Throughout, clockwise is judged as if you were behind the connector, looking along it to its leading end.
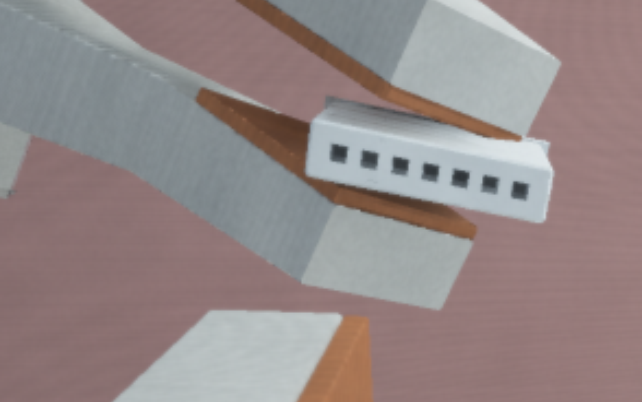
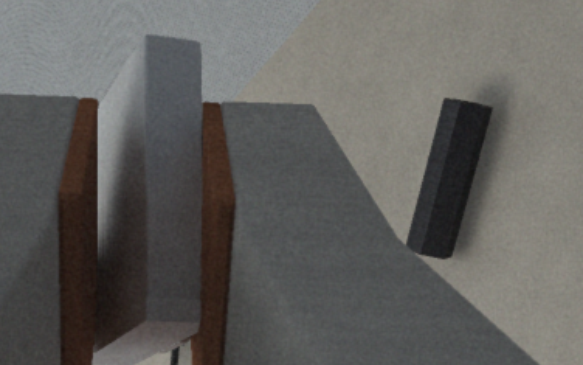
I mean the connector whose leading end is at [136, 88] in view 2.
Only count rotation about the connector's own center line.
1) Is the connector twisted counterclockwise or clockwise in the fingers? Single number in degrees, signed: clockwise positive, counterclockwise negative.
16
